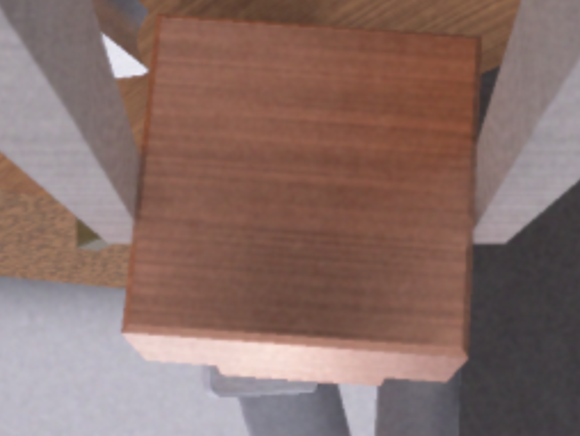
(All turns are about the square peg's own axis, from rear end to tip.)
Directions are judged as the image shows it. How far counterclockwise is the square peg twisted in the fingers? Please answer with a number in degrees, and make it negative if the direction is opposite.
-4
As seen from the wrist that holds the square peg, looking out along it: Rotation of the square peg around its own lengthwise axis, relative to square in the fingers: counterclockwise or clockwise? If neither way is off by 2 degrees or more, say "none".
Clockwise
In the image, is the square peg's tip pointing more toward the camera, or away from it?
Away
